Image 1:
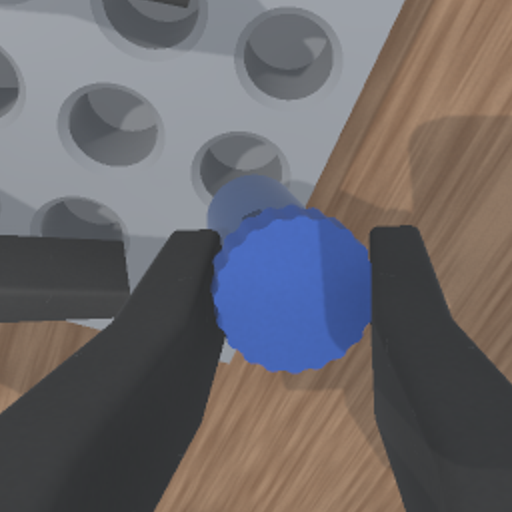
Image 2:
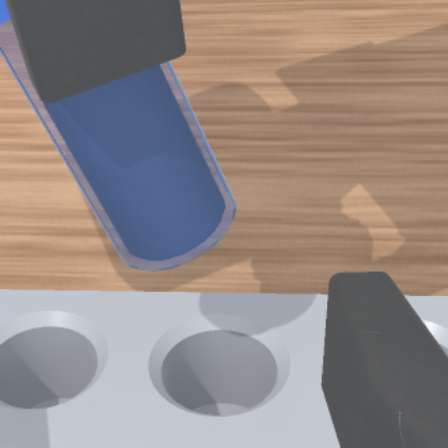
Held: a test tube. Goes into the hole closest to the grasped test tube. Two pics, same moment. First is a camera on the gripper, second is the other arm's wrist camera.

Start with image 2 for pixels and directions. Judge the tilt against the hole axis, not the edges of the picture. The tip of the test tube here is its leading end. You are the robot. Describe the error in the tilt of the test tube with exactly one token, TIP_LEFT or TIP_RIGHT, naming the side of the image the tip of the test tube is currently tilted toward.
TIP_RIGHT
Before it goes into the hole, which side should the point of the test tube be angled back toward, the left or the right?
It should be angled back toward the left.
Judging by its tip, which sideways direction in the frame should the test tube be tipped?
Left
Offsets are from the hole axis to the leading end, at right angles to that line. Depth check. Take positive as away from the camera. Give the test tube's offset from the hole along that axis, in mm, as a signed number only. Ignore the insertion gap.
+2.2
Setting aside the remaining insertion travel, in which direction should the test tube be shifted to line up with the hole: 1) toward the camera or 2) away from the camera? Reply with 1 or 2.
1
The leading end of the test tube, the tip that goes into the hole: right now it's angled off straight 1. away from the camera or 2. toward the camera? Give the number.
2
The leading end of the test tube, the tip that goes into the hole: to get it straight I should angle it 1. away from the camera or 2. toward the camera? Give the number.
1
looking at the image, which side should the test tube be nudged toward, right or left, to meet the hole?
right
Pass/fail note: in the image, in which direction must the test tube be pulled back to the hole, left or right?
Right
